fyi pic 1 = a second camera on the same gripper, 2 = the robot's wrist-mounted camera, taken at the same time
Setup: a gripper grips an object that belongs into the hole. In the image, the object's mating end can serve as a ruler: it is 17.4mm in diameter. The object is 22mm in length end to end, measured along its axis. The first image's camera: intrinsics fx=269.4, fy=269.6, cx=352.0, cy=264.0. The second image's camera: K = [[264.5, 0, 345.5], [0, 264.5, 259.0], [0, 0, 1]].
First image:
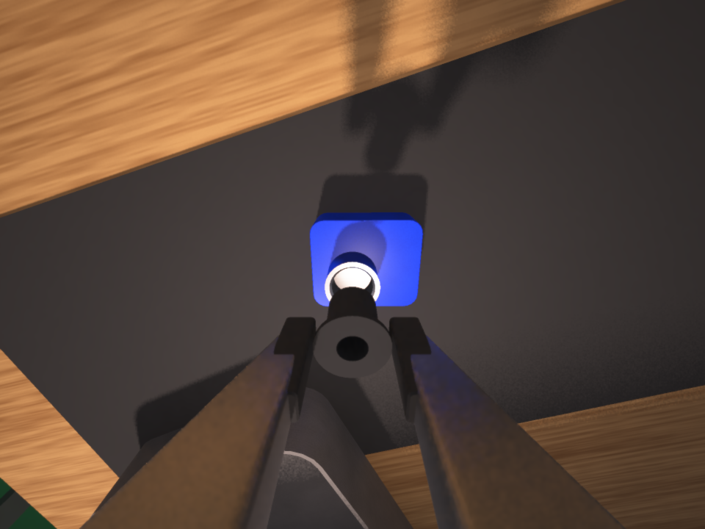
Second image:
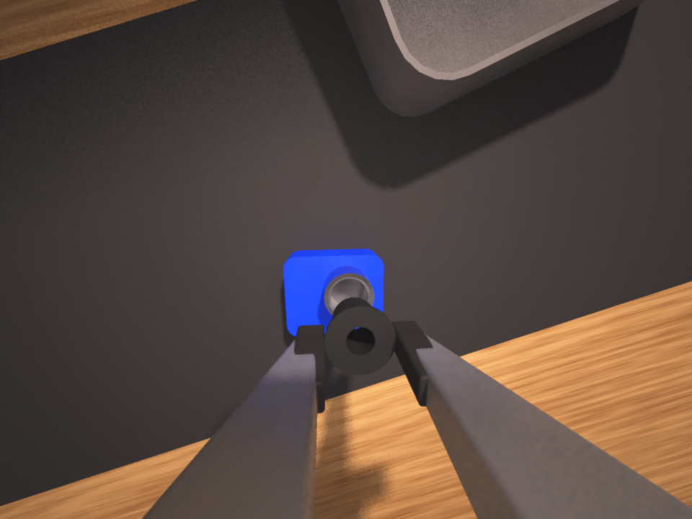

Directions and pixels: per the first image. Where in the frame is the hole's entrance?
(352, 288)
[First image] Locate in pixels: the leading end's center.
(352, 307)
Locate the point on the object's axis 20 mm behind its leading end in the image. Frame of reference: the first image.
(352, 344)
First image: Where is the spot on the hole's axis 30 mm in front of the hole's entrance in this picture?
(352, 327)
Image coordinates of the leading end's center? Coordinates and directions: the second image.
(353, 317)
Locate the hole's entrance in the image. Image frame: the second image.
(349, 297)
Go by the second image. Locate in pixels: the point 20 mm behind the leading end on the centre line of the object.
(359, 338)
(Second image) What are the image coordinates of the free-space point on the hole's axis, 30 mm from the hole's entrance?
(356, 325)
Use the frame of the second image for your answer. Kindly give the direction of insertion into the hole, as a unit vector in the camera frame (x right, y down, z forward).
[-0.08, -0.20, 0.98]
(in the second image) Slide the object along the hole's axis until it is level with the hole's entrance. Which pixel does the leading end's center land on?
(349, 300)
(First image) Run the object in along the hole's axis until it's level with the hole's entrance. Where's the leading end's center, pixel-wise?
(352, 284)
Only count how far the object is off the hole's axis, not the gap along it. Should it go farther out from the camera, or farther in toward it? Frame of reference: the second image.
Farther in toward the camera, 1.7 mm.
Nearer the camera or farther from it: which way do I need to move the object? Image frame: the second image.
Nearer the camera.
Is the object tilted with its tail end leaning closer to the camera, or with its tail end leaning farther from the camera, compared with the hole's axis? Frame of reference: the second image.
Closer
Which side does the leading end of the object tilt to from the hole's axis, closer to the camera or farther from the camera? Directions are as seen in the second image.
Farther
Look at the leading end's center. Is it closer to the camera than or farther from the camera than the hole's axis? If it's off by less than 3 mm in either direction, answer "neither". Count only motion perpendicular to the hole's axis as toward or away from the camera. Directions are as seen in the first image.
neither
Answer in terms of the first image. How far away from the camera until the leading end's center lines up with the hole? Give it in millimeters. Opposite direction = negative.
1.7
